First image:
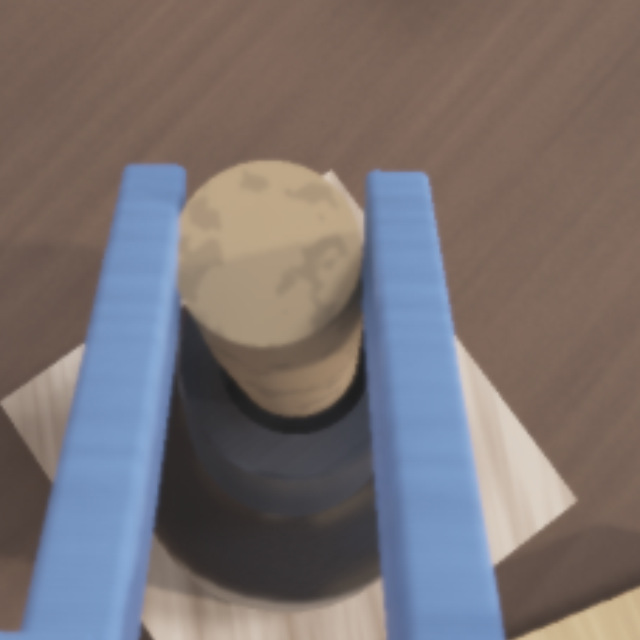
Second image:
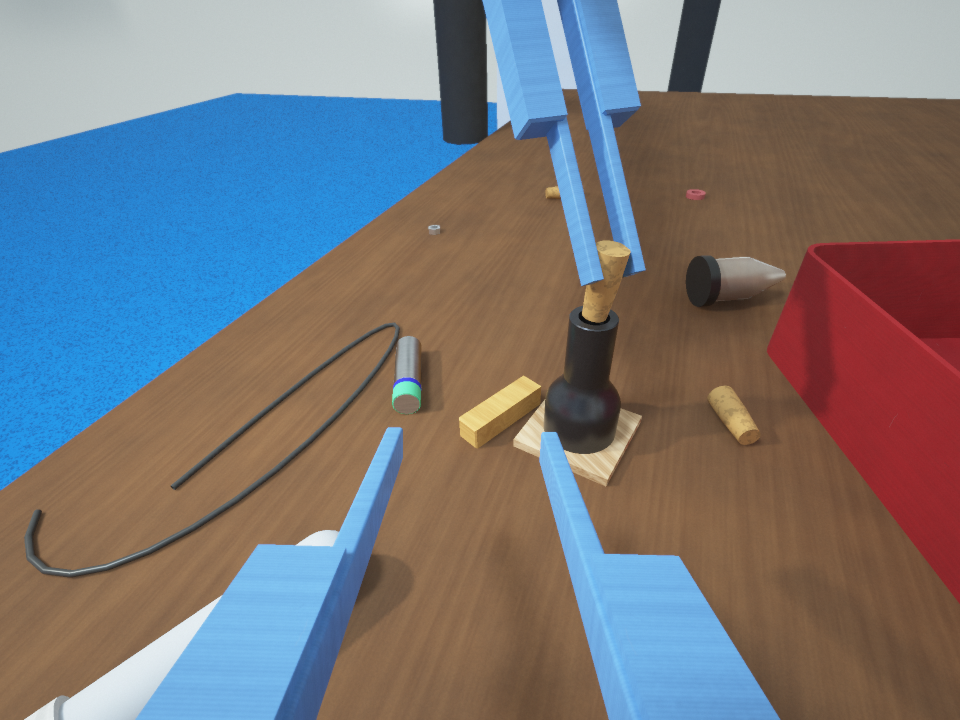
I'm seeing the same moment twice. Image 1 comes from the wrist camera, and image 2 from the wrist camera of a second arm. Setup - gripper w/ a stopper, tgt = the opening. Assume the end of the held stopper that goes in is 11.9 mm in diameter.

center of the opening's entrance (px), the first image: (295, 355)
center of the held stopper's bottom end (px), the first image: (295, 354)
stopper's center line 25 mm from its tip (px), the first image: (270, 266)
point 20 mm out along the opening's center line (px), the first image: (300, 306)
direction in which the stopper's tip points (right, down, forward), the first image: [0.07, 0.44, 0.90]
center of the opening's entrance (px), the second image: (594, 316)
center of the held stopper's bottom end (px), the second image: (594, 315)
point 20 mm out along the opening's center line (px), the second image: (600, 270)
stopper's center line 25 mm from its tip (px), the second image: (610, 257)
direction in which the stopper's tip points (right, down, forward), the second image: [-0.07, 0.76, 0.64]
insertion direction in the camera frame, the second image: [0.03, 0.79, 0.62]
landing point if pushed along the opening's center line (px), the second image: (594, 316)
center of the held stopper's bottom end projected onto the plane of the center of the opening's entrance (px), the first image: (295, 356)
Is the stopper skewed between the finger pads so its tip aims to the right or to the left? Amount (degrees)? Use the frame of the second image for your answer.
left, 5 degrees
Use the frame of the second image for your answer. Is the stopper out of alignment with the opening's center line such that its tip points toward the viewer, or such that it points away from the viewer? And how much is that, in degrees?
0 degrees
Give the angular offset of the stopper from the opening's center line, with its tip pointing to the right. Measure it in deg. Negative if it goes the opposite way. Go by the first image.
+5
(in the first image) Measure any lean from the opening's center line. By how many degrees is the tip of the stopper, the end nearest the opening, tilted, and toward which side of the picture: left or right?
5° to the right
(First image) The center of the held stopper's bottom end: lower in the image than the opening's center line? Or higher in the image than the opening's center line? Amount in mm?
0 mm
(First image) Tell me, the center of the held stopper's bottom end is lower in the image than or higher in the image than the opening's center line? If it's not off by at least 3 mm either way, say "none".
none
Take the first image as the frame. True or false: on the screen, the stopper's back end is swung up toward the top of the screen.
True
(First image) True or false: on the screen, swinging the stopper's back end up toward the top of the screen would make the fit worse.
True
